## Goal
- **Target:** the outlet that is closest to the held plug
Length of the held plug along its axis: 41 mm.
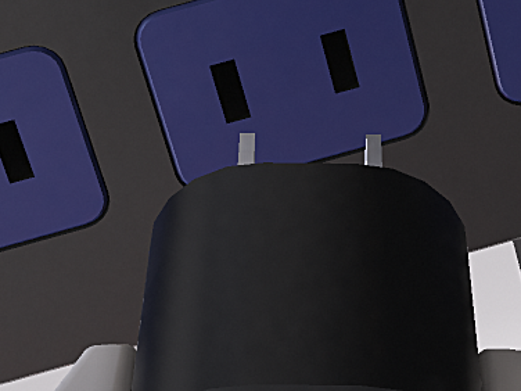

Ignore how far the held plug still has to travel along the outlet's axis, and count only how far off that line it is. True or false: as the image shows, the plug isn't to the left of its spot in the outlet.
True
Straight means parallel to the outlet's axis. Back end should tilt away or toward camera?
toward
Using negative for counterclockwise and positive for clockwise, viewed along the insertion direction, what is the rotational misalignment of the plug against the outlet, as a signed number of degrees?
+13°
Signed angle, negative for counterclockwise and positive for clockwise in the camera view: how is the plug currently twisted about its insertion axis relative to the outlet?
13°
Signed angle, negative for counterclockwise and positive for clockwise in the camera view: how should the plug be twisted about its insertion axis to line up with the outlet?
-13°
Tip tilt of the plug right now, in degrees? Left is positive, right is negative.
-10°
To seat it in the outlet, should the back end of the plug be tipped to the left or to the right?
right
